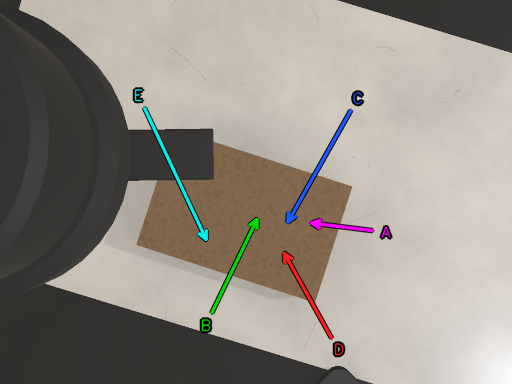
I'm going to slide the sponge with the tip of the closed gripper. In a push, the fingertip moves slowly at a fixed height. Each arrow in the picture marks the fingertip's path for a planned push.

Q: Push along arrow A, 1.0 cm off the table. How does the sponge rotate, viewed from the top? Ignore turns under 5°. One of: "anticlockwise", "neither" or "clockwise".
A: neither
